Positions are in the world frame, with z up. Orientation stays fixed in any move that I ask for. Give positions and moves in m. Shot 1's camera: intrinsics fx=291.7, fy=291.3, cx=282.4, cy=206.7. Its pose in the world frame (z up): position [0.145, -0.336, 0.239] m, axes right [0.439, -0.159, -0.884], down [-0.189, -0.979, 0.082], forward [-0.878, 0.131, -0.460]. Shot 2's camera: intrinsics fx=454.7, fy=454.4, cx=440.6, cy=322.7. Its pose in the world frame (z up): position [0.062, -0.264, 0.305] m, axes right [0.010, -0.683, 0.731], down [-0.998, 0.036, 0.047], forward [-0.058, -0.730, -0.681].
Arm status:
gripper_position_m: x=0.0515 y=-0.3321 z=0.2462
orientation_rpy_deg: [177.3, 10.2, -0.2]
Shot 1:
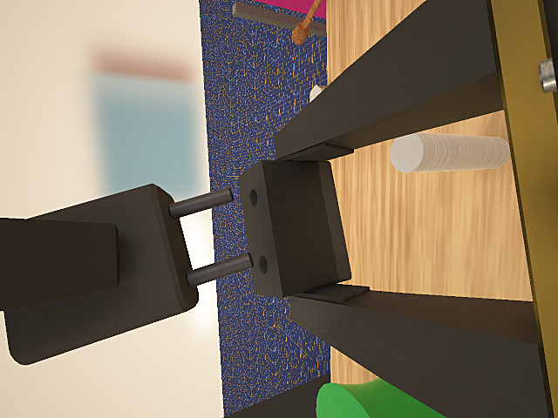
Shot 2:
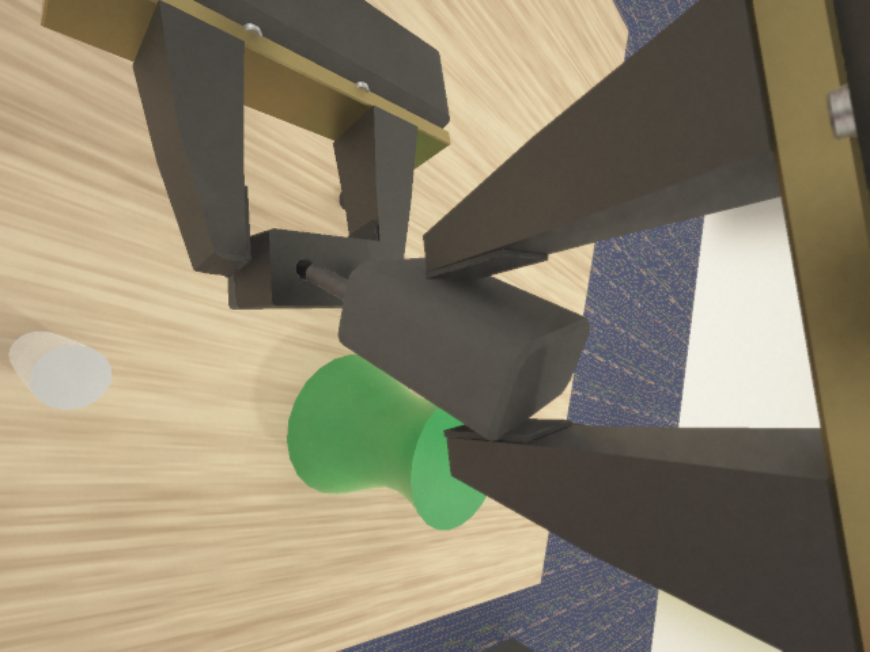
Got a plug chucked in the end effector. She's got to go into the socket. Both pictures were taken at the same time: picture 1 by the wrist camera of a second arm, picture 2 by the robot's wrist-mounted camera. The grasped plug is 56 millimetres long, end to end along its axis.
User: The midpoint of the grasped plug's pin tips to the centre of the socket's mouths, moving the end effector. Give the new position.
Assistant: x=0.0512 y=-0.3340 z=0.2417
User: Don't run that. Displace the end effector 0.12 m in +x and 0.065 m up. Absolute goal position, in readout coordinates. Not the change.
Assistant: x=0.1715 y=-0.3321 z=0.3112
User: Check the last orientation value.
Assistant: [177.3, 10.2, -0.2]
